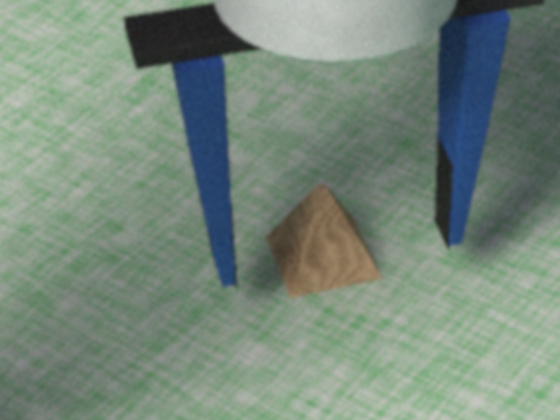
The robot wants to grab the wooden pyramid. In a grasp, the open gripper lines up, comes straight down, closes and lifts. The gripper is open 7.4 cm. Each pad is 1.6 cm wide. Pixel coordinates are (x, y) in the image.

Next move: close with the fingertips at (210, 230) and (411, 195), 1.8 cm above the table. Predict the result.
It's held firmly, and lifts cleanly.
